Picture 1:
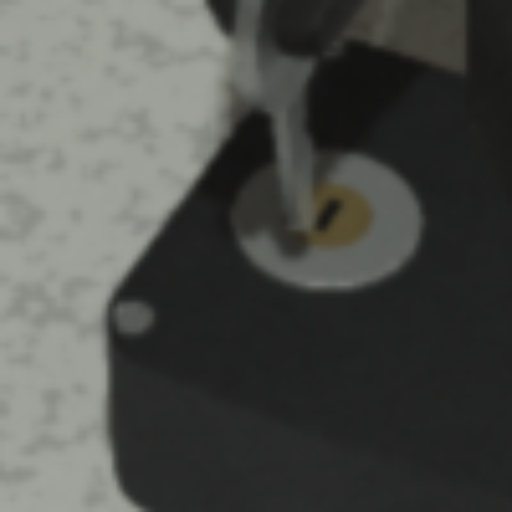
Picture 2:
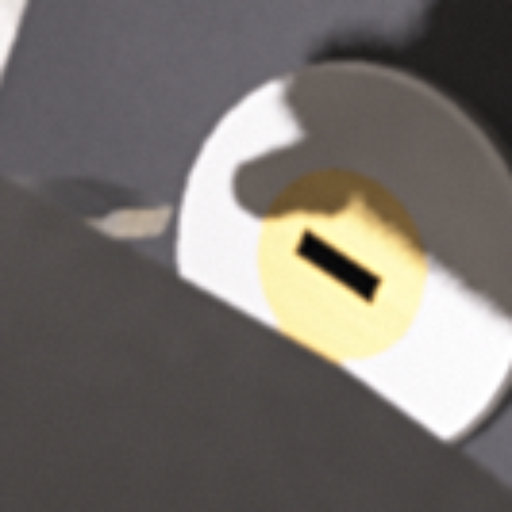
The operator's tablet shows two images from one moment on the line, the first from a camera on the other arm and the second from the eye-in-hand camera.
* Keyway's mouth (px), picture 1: (327, 215)
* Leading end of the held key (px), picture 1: (304, 227)
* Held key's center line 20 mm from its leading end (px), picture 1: (289, 106)
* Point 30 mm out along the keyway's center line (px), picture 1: (335, 49)
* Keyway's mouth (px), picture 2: (338, 265)
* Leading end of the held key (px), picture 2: (156, 213)
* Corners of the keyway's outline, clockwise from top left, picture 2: (305, 225), (385, 278), (372, 306), (292, 253)
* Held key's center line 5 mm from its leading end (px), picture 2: (104, 212)
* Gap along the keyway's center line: 6.4 mm
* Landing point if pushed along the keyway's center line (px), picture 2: (228, 204)
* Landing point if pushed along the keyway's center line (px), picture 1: (303, 260)
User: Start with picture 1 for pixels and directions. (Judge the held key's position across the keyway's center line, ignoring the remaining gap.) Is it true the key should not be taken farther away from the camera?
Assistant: No
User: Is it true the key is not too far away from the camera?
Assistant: Yes
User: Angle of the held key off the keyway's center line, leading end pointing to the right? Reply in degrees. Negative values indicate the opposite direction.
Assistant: 7
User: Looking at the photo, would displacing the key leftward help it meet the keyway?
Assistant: No
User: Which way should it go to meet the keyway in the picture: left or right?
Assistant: Right
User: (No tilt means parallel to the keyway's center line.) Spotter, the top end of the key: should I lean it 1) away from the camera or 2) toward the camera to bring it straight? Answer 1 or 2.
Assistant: 2
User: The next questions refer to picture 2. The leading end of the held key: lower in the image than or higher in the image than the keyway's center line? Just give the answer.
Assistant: Higher
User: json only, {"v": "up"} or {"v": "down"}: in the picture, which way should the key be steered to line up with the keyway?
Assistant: {"v": "down"}
